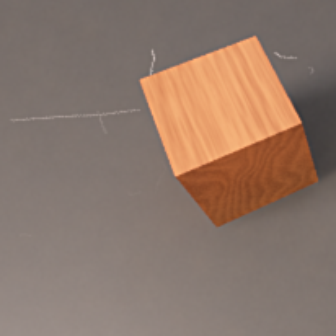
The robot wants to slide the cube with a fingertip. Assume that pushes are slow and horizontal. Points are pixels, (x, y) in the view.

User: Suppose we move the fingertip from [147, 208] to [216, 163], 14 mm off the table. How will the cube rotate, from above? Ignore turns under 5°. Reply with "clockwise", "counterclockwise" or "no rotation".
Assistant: no rotation
